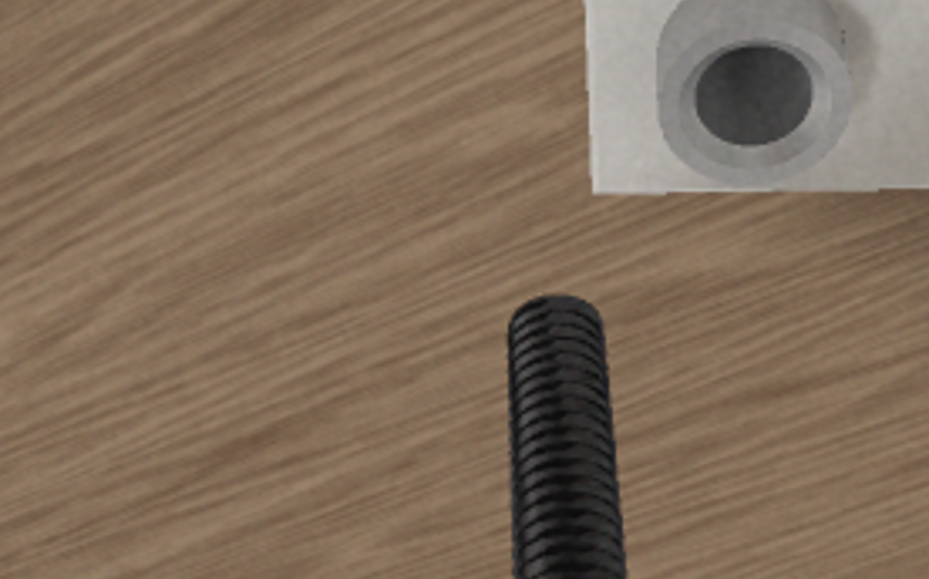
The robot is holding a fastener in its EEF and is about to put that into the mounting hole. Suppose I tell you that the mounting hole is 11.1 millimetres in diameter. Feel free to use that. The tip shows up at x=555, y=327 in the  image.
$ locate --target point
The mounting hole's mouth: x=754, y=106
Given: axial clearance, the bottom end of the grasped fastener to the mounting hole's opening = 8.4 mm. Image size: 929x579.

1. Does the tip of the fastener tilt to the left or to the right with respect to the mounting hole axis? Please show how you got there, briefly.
Tip at x=555, y=327
30 mm back along its center line: x=569, y=563
If it were straight, that would be at x=541, y=563
The difference has a component of 27.2 px to the right
At about 11.62 px/mm, that's 27.2 / 11.62 = 2.3 mm
Its back end leans asin(2.3 / 30) = 4° that way, so its tip points to the left
Answer: left
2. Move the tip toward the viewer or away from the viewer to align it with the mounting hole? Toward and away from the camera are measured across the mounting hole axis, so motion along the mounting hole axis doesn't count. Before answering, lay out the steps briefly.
Tip at x=555, y=327, mounting hole at x=754, y=106
Gap along the axis ≈ 8.4 mm
Pushed straight in, it lands at x=558, y=273
Its miss has a component of 162.3 px away from the viewer
Scale that way ≈ 8.18 px/mm
Offset = 162.3 / 8.18 = 19.8 mm
Answer: toward
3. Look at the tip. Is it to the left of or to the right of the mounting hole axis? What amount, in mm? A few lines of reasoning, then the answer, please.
Tip at x=555, y=327, mounting hole at x=754, y=106
Gap along the axis ≈ 8.4 mm
Pushed straight in, it lands at x=558, y=273
Its miss has a component of 197.6 px to the left
Scale that way ≈ 10.16 px/mm
Offset = 197.6 / 10.16 = 19.4 mm
Answer: 19.4 mm left
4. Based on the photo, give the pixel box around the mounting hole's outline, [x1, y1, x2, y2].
[695, 54, 814, 155]
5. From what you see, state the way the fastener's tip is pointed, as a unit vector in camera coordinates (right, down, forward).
[-0.05, -0.72, 0.69]
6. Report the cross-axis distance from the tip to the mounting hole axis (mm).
27.8
